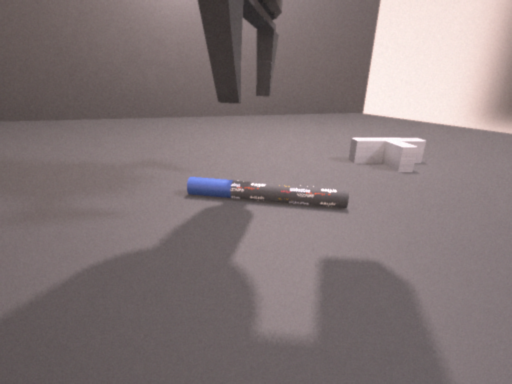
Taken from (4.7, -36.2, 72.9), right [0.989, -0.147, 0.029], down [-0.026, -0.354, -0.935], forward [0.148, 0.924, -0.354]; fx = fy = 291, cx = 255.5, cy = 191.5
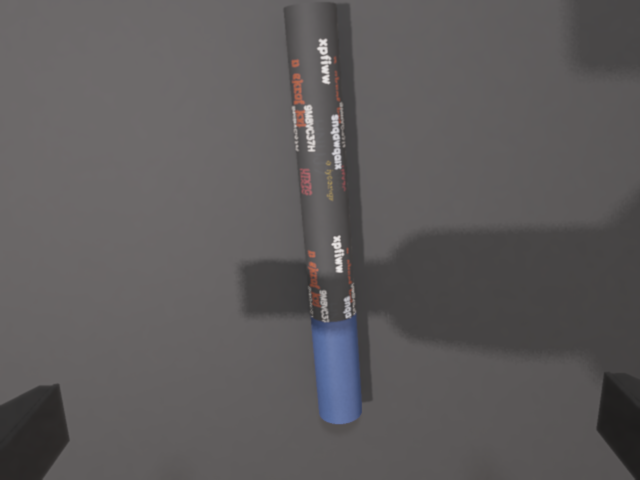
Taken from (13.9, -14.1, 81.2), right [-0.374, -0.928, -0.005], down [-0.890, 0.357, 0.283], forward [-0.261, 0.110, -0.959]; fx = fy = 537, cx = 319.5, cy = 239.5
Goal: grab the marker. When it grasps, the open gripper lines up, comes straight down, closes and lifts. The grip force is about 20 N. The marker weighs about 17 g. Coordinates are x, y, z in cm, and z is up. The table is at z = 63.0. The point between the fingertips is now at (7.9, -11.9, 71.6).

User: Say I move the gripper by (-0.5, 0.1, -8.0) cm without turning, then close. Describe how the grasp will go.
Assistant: It's held firmly, and lifts cleanly.
